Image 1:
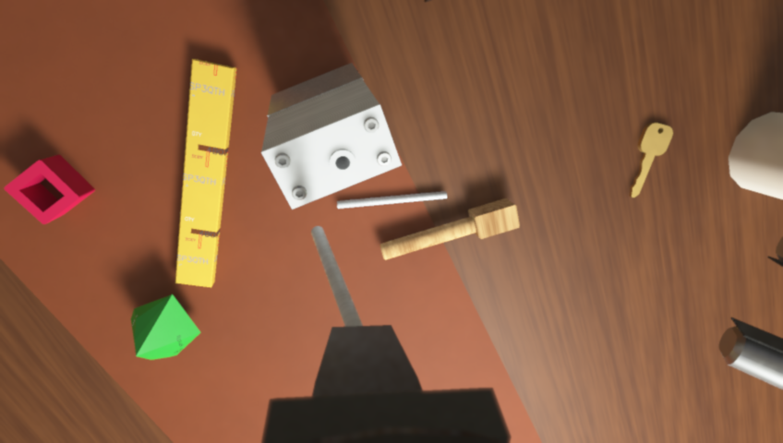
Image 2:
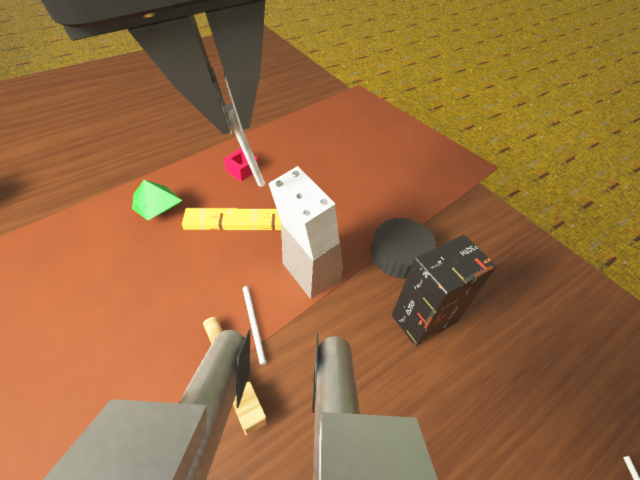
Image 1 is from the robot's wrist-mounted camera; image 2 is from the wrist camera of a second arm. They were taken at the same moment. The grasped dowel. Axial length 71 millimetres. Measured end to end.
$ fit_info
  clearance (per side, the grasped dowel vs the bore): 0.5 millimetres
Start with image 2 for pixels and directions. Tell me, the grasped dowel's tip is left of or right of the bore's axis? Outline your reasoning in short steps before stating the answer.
Tip at (261, 183), bore at (299, 195)
Gap along the axis ≈ 9.9 mm
Pushed straight in, it lands at (264, 192)
Its miss has a component of 32.9 px left
Scale that way ≈ 1.45 px/mm
Offset = 32.9 / 1.45 = 22.7 mm
So: left
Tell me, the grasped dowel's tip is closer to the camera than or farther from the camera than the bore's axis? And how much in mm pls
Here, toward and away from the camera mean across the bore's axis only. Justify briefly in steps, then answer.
Image 2: tip at (261, 183), bore at (299, 195)
Image 1: tip at (317, 231), bore at (342, 163)
Let g be the gap along the axis, d the offset away from image 2's camera, and s the offset to the right in image 2
s ≈ -22.7 mm
In image 2 it looks 13.9 mm out along the axis: 0.65 g + 0.76 d + 0.05 s = 13.9
In image 1 it looks -15.8 mm across the axis (right is positive): -0.98 d + 0.2 s = -15.8
Solving: g = 9.7 mm, d = 11.5 mm
So: farther, 11.5 mm
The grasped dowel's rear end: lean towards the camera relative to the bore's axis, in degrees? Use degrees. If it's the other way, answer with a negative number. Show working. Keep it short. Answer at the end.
Tip at (261, 183)
50 mm back along its center line: (240, 134)
If it were straight, that would be at (240, 124)
The difference has a component of 8.6 px closer to the camera
At about 1.15 px/mm, that's 8.6 / 1.15 = 7.5 mm
Its rear end leans asin(7.5 / 50) = 9° that way, so its tip points farther from the camera
So: 9
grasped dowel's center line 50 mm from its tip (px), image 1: (352, 322)
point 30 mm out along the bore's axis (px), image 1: (352, 197)
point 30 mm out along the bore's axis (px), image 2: (292, 164)
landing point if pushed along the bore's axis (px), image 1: (316, 218)
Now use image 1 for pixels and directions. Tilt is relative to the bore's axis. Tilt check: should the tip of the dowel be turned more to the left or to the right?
right
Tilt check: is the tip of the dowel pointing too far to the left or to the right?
left
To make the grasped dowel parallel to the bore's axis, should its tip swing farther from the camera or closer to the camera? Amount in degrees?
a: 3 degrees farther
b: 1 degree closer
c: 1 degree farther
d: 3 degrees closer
a
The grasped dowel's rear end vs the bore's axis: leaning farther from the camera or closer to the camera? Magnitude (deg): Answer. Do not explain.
farther, 3 degrees
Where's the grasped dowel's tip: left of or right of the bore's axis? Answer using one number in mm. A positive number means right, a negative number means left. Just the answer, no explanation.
-13.4
